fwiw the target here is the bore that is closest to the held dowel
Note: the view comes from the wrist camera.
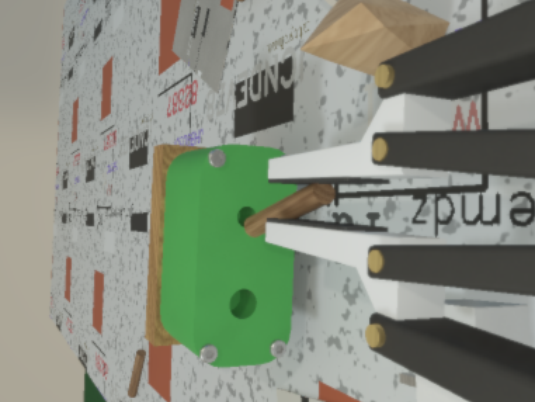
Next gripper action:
Swing the held dowel's back end 17° toward the bottom of the picture, pivoting on its leading end. Move the held dowel 3.0 mm toward the top of the picture and 1.0 mm to the far side. Then slide it straight in.
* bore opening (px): [246, 217]
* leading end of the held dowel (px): [253, 226]
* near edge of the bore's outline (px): [237, 215]
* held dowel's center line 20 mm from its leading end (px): [283, 211]
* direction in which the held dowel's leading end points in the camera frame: [-0.41, 0.29, 0.86]
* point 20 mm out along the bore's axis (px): [273, 220]
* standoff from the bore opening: 8.2 mm
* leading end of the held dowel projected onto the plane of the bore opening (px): [243, 225]
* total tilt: 17°
